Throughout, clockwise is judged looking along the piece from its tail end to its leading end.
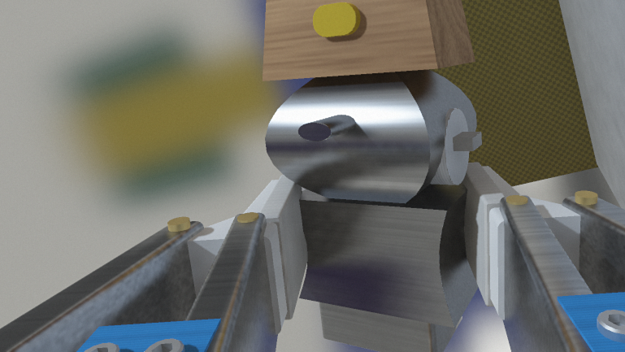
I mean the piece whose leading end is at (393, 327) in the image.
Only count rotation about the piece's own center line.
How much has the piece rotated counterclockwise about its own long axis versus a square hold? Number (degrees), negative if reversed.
-28
